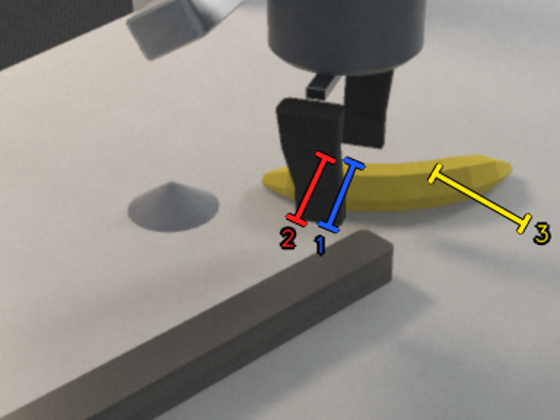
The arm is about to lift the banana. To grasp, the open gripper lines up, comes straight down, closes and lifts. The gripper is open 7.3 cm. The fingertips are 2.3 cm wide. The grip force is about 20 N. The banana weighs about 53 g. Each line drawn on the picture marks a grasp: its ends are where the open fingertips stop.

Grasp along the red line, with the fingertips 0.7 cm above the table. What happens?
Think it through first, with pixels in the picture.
Open fingertips: (296, 220) and (325, 157)
Way in: clear.
The fingers overlap it by 1.6 cm from their tips.
Width at the pads: 2.6 cm
Once gripped, the pads press on it head-on.
Weight: about 53 g
Center of mass: (393, 182), 4.5 cm horizontally from the middle of where it's gripped
The pads can hold that.
Answer: It's held firmly, and lifts cleanly.
